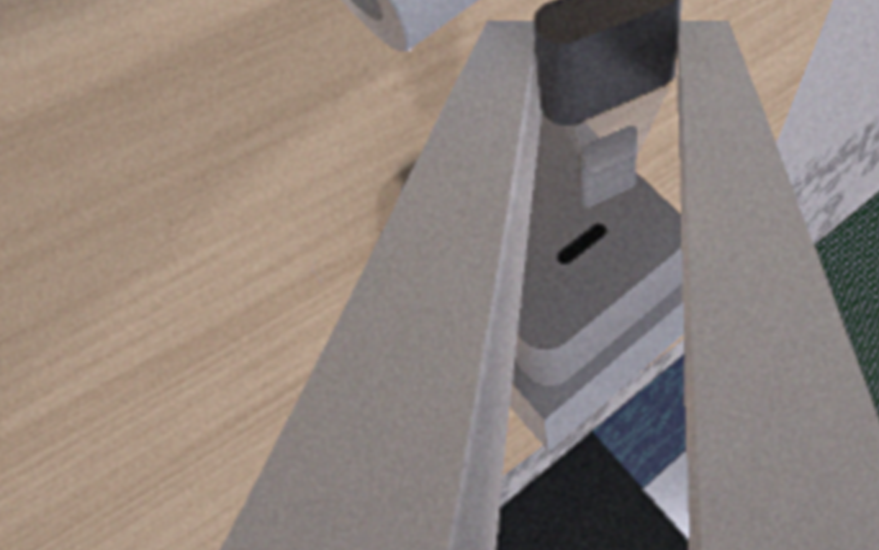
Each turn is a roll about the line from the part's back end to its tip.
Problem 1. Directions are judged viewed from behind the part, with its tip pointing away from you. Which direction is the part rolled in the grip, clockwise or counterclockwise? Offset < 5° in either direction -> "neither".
Counterclockwise

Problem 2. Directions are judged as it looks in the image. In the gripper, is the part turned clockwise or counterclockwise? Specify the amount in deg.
Counterclockwise, 30°

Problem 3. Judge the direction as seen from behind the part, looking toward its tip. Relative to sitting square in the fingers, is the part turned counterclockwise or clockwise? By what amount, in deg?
Counterclockwise, 30°

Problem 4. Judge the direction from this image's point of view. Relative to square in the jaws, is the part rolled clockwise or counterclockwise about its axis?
Counterclockwise
